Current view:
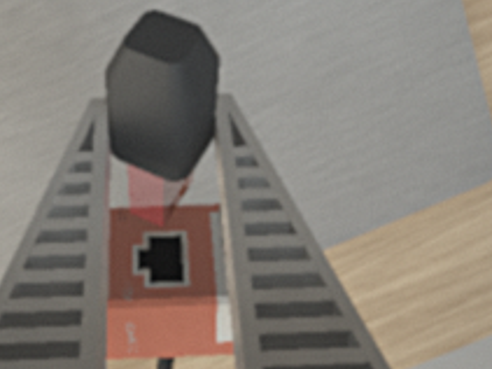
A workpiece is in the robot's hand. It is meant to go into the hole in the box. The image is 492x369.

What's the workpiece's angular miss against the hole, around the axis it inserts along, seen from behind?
30 degrees clockwise
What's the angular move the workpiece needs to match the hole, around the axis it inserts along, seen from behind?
30 degrees counterclockwise
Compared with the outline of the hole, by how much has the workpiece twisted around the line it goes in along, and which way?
Clockwise, 30°.
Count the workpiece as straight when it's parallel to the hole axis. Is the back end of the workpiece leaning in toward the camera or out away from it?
toward
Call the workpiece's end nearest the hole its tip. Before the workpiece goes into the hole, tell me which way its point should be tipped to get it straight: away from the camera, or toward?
Toward
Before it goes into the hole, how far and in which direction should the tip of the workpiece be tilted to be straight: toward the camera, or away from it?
6° toward the camera
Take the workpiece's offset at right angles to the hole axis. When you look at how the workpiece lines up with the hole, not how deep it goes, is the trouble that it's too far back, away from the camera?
No
